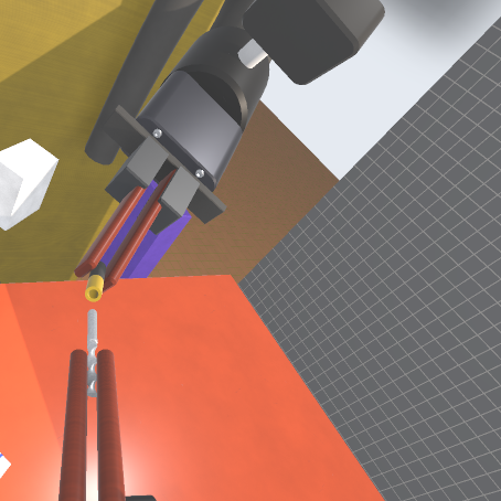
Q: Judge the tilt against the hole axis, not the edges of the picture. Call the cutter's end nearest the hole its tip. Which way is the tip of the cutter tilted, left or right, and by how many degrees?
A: Left, 5 degrees

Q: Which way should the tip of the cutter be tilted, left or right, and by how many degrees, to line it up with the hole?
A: Right, 5 degrees

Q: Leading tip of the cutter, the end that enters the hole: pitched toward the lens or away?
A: Toward the lens

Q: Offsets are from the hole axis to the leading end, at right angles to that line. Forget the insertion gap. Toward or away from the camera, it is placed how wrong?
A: Too far away from the camera

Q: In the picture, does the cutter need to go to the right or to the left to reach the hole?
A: It needs to go to the left.

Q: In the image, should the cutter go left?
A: Yes

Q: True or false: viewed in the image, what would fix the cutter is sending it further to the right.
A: False
